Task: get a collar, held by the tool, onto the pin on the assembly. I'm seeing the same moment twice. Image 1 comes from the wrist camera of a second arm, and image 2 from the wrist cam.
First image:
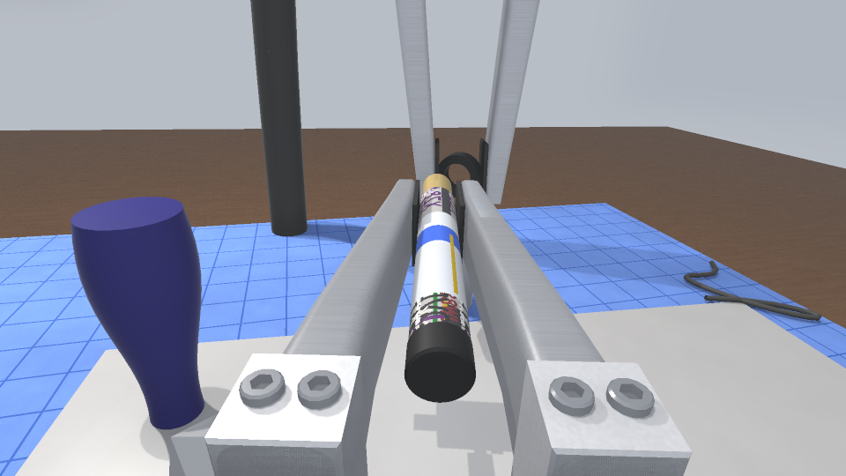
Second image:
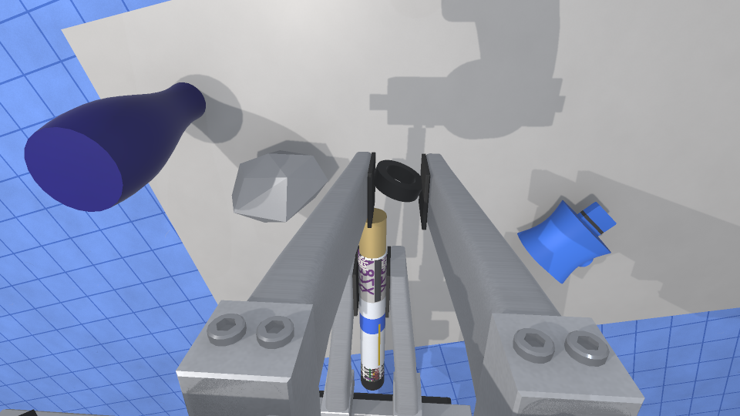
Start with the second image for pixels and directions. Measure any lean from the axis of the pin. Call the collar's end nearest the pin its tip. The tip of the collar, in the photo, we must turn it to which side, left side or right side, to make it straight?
right

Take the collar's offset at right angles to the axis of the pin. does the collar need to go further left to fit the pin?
yes

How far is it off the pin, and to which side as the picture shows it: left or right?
9.3 mm to the right

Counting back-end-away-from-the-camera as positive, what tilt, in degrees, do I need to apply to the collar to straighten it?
2 degrees

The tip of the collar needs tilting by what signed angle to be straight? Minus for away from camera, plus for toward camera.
+2°

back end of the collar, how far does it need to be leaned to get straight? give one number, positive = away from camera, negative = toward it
+2°
